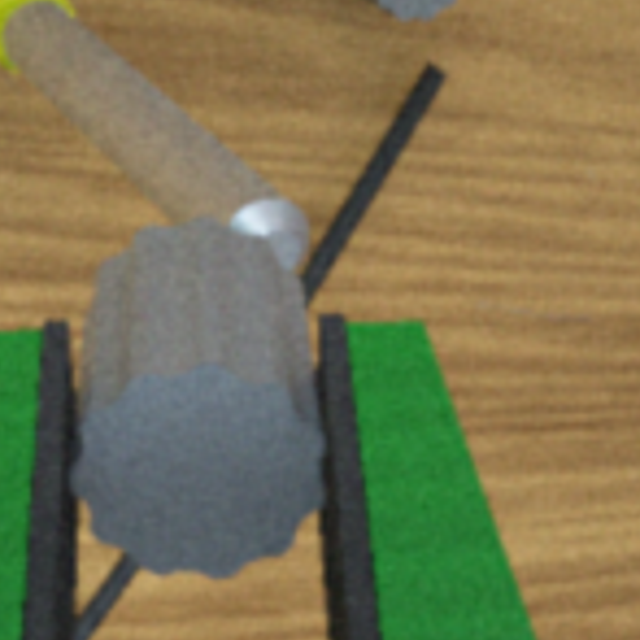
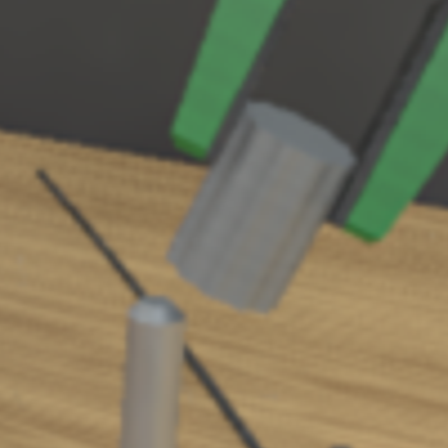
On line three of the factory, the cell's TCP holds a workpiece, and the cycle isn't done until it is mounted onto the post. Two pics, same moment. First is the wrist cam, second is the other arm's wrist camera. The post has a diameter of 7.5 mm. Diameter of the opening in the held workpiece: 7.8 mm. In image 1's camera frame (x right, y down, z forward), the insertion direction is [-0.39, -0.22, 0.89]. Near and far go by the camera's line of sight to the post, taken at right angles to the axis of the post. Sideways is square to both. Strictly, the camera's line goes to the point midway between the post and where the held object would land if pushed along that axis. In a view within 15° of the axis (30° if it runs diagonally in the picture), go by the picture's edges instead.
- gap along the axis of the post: 3.4 mm
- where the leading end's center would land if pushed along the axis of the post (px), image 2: (219, 303)
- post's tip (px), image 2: (157, 300)
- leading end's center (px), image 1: (195, 315)
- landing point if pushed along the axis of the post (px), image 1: (177, 296)
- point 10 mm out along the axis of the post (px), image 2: (162, 226)
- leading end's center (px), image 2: (221, 278)
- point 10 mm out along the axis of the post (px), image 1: (336, 310)
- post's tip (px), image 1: (274, 255)
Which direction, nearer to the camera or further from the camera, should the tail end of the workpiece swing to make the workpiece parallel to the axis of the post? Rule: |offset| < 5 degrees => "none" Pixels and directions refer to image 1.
further
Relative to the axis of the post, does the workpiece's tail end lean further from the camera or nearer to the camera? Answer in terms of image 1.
nearer
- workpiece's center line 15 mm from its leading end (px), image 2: (274, 179)
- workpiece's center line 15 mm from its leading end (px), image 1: (198, 421)
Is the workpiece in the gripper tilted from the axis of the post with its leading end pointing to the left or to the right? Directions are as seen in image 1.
right
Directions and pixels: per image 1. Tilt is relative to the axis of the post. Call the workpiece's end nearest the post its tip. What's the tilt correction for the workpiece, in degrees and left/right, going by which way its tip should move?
17° left
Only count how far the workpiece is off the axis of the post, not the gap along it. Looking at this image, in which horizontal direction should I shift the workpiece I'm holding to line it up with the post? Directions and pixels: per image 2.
To the left.
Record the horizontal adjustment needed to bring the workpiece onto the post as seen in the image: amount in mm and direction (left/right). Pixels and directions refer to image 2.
8.0 mm left
